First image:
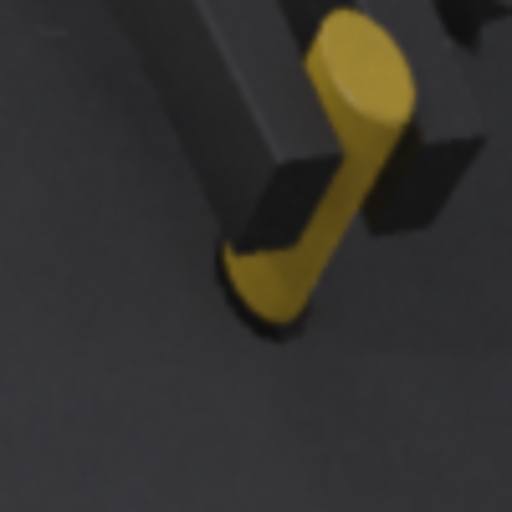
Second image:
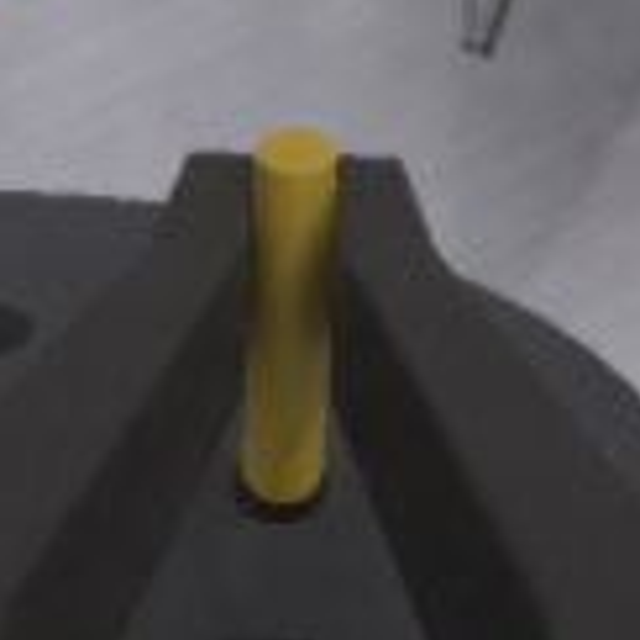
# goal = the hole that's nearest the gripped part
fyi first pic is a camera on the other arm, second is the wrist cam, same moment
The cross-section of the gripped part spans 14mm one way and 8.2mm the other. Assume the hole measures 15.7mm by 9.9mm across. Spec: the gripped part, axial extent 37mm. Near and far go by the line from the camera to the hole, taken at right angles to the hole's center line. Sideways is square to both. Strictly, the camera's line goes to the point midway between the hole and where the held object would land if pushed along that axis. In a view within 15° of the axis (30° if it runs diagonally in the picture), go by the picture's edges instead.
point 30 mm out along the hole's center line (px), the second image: (288, 225)
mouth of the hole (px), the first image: (262, 281)
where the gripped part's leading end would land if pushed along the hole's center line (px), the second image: (281, 488)
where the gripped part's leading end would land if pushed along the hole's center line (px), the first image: (258, 278)
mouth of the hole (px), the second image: (278, 486)
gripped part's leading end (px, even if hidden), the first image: (262, 269)
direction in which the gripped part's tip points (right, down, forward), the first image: [-0.22, 0.59, 0.78]
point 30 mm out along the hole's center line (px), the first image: (346, 121)
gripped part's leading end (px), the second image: (282, 473)
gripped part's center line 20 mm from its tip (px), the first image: (316, 165)
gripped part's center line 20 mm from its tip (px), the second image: (289, 301)
